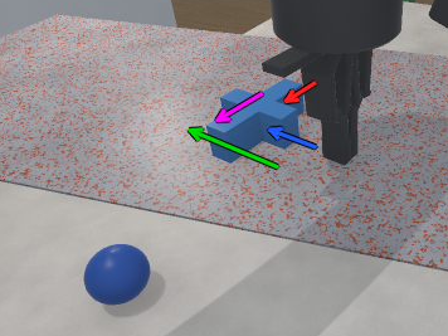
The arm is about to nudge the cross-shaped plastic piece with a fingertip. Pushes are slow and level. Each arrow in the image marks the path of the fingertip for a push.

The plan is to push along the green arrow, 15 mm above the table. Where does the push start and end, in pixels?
From (276, 166) to (190, 130)

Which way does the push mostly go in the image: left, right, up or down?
left

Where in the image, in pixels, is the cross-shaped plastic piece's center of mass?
(259, 117)

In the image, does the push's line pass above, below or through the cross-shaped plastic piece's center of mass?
Below it

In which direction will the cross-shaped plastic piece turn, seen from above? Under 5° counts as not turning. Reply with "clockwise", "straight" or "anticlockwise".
clockwise
